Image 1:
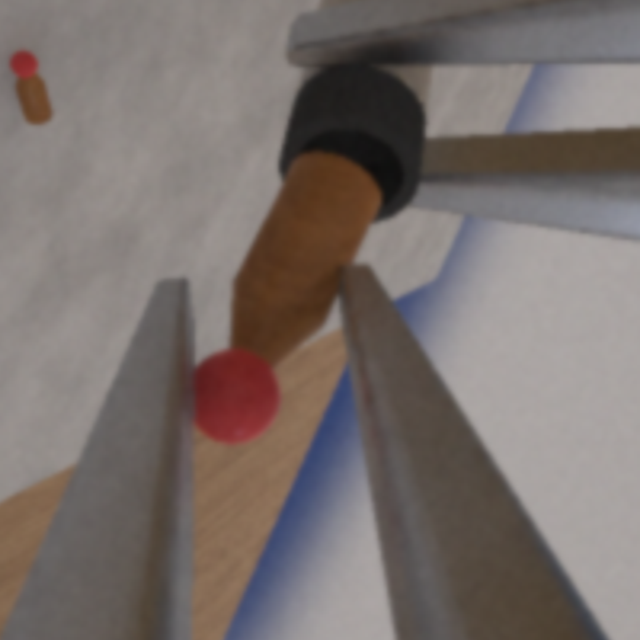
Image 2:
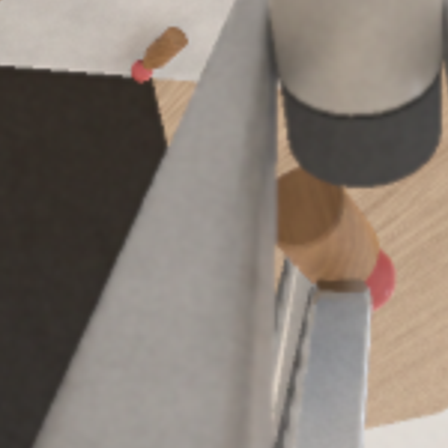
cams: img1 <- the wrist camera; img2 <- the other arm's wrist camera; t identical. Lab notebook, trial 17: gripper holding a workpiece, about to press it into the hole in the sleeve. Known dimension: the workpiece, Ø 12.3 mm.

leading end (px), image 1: (338, 181)
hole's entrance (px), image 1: (349, 172)
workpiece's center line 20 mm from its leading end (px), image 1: (274, 311)
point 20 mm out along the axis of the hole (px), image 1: (330, 272)
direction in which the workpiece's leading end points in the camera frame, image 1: [0.37, -0.82, 0.43]
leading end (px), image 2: (301, 205)
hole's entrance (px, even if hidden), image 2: (364, 129)
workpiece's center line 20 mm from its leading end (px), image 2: (342, 254)
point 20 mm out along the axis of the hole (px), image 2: (371, 228)
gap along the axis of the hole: 12.8 mm
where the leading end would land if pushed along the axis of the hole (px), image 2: (292, 140)
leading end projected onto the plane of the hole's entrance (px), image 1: (350, 119)

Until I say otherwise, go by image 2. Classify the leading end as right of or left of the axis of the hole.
left

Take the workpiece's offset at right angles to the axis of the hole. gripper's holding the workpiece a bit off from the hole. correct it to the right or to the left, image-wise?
to the right

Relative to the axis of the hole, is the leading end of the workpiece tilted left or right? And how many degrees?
14° left

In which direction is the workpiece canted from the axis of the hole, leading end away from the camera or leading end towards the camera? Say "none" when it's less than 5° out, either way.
towards

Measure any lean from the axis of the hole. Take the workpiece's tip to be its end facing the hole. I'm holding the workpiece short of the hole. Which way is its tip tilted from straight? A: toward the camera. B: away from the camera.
A
